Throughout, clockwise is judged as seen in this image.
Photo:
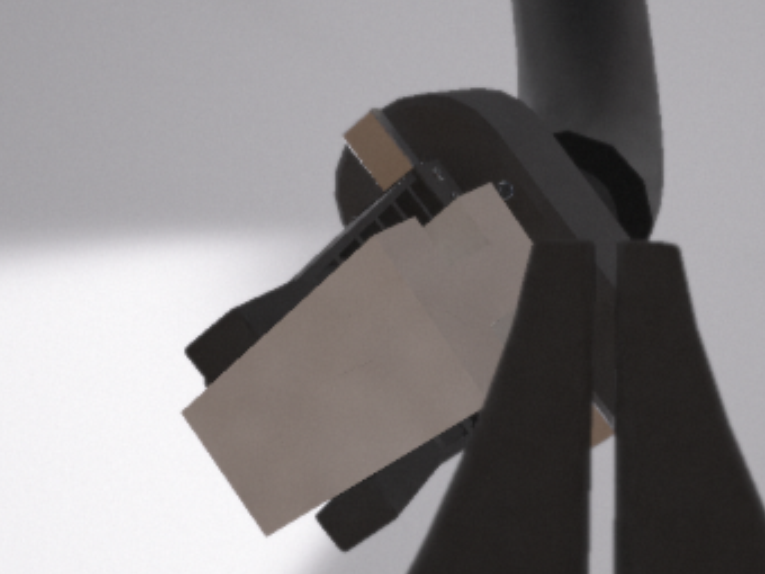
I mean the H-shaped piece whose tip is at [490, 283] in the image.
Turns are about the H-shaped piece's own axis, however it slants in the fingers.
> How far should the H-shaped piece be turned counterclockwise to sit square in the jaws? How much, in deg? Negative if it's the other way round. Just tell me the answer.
4
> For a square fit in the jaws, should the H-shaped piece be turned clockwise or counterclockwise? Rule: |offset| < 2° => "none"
counterclockwise
